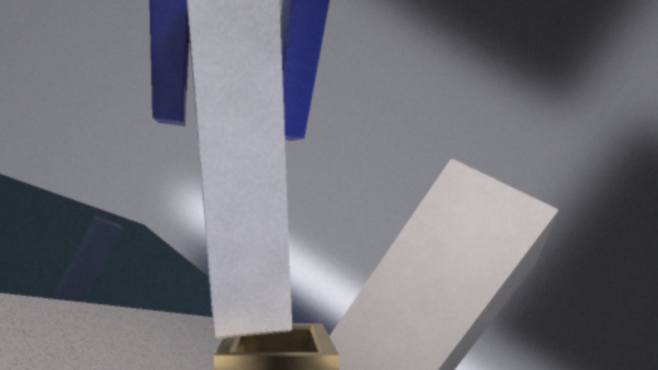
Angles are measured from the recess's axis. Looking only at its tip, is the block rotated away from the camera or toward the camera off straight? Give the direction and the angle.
Away from the camera, 5°

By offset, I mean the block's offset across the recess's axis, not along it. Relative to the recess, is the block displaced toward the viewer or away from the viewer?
Away from the viewer

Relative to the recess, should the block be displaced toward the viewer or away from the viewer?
Toward the viewer

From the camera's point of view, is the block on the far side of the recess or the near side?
The far side

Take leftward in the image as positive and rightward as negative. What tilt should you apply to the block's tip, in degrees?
3°

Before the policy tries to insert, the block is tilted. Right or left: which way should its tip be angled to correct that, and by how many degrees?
Left, 3 degrees

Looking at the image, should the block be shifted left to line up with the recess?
No
